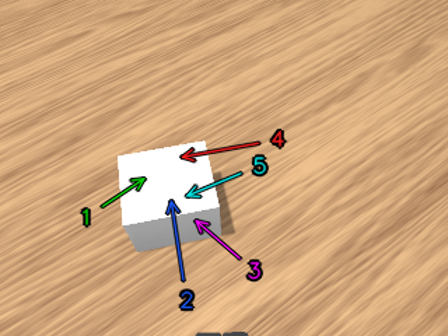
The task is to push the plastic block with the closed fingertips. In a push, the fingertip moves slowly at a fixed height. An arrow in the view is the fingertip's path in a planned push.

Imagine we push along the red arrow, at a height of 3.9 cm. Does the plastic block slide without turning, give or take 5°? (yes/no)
no
